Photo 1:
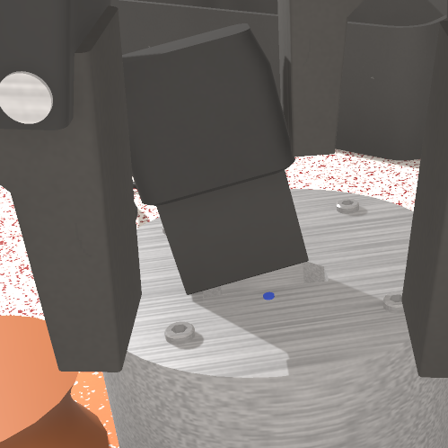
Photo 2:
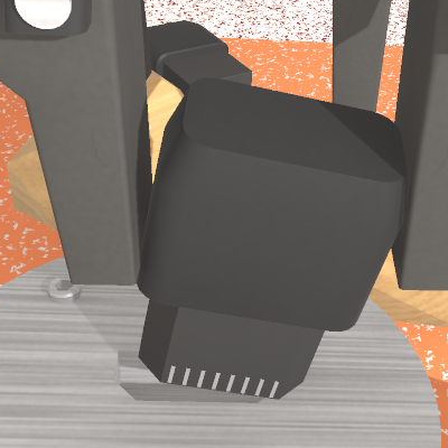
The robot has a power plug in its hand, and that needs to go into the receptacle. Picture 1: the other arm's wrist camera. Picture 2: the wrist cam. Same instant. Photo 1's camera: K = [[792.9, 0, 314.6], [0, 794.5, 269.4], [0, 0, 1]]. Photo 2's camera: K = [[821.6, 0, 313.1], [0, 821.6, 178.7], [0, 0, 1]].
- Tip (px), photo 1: (246, 269)
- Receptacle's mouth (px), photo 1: (263, 276)
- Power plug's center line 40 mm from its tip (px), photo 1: (180, 50)
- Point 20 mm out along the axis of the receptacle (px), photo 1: (254, 176)
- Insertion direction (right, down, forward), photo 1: [0.05, 0.87, 0.49]
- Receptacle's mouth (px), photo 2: (199, 376)
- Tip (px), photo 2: (222, 365)
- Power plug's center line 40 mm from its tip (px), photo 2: (294, 135)
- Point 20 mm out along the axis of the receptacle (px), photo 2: (201, 262)
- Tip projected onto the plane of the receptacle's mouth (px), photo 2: (221, 376)
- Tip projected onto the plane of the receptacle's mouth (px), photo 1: (247, 279)
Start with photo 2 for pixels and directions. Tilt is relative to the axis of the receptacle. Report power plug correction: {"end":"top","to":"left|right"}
{"end":"top","to":"left"}
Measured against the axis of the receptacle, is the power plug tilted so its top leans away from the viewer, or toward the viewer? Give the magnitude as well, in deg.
Toward, 7°
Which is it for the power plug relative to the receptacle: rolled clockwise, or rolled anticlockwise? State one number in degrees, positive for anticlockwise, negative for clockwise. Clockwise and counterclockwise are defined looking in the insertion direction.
-1
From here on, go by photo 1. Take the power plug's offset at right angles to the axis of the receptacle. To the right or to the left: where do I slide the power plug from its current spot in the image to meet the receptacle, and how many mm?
To the right, 3.0 mm
